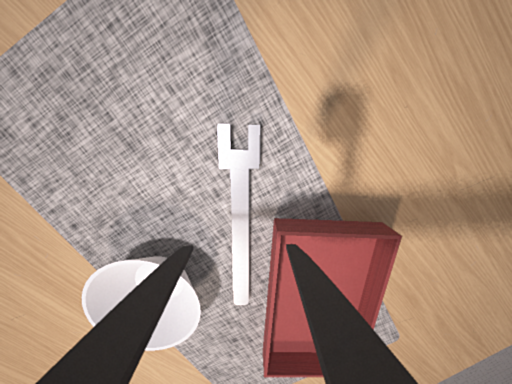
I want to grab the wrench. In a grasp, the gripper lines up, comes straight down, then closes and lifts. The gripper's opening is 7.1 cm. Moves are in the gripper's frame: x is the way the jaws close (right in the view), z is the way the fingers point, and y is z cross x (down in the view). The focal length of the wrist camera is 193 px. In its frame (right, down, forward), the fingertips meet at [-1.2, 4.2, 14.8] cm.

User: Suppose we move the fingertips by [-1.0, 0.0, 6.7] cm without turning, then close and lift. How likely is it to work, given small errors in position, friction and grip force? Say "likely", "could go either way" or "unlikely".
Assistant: likely

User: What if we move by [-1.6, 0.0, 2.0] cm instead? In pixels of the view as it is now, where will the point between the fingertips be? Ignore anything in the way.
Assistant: [222, 234]

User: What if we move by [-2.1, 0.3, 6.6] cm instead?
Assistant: [223, 215]

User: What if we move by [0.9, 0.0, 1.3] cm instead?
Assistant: [251, 237]

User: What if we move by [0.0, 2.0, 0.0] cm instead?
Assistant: [240, 268]

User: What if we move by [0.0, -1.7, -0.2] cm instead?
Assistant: [238, 228]

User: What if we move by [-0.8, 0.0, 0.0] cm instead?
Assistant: [229, 246]

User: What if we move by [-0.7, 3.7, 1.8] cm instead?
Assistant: [234, 270]
